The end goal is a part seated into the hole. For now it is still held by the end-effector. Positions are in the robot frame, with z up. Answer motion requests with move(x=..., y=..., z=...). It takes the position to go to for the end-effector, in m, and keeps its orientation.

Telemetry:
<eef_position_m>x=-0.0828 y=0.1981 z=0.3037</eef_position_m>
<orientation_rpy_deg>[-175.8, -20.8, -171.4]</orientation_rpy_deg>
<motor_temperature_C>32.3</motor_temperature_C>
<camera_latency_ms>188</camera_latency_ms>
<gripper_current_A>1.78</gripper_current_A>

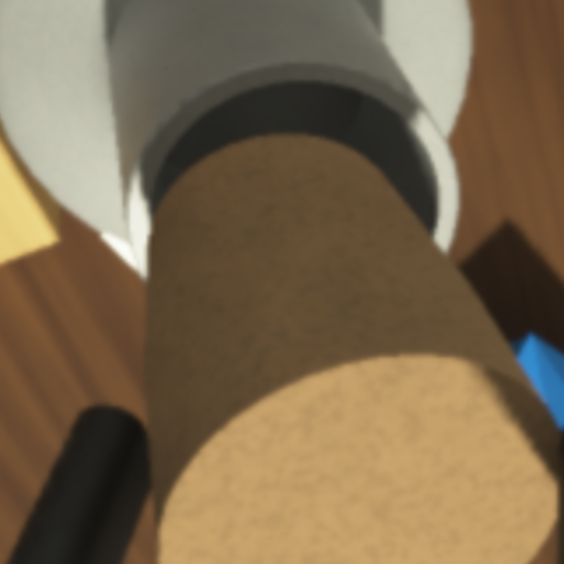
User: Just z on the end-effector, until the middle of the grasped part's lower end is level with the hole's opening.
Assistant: move(x=-0.0828, y=0.1981, z=0.2960)
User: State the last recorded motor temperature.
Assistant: 32.3 C
